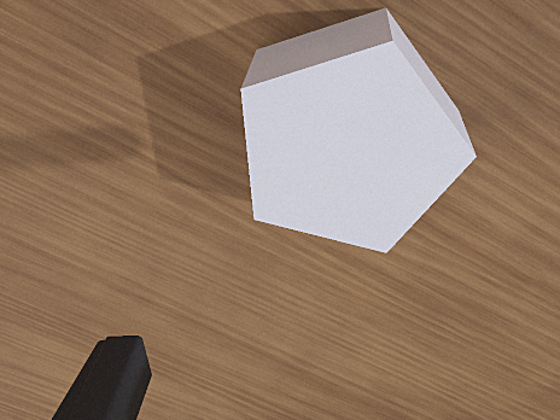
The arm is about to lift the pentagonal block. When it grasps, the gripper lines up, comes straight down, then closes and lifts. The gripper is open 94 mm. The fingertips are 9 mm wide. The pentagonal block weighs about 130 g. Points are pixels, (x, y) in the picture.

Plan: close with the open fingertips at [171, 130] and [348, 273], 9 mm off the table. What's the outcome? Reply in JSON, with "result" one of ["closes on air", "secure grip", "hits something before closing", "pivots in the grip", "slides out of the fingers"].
{"result": "closes on air"}
